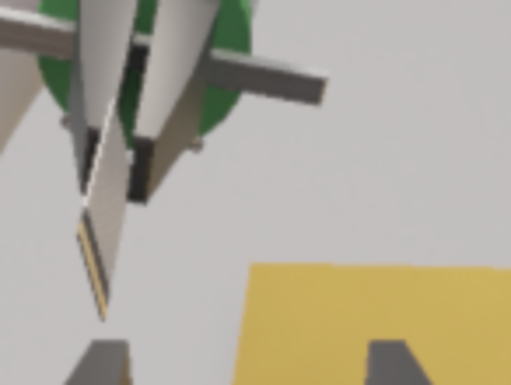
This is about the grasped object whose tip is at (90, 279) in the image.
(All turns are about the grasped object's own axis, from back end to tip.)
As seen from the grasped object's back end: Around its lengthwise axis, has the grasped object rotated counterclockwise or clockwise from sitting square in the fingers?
clockwise
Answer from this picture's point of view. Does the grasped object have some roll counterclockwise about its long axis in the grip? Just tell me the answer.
yes
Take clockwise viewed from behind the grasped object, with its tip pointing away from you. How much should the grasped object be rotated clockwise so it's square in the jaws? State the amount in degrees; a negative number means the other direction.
-20
